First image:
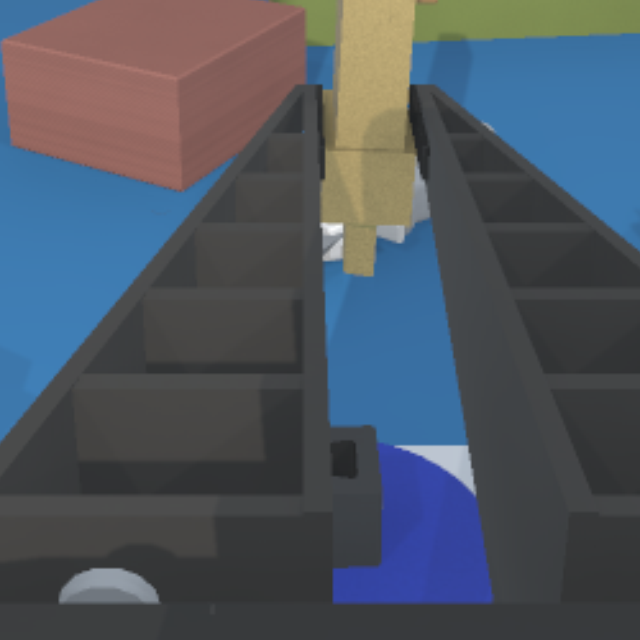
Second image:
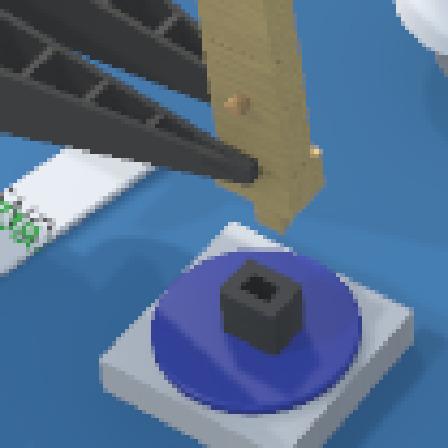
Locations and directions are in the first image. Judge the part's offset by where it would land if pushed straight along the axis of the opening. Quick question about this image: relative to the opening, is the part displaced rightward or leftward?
It's displaced rightward.
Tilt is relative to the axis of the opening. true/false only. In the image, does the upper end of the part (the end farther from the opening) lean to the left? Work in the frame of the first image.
false
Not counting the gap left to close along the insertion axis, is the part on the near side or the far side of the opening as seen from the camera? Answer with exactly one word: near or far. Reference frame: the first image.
far
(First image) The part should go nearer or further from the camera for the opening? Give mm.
Nearer, 7.1 mm.
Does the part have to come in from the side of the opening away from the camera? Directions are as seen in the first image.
Yes
